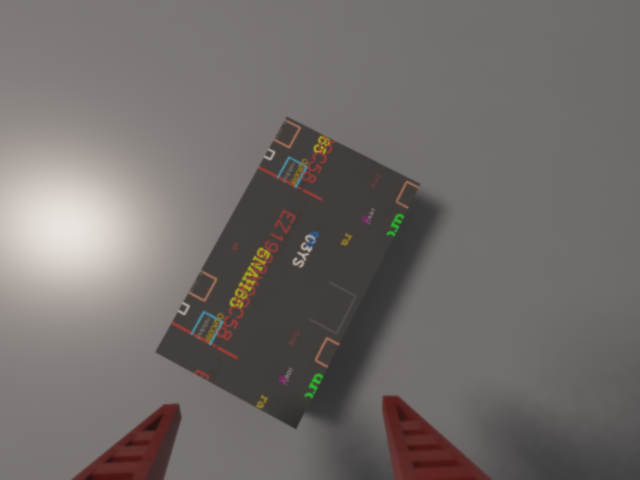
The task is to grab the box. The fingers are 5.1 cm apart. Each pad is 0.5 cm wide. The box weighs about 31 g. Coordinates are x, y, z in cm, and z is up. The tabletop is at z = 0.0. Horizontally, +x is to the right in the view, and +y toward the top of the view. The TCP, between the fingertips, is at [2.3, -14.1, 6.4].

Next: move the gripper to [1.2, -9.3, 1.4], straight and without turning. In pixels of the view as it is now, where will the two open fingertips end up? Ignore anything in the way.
[196, 244] and [332, 239]

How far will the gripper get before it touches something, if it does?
About 5.6 cm
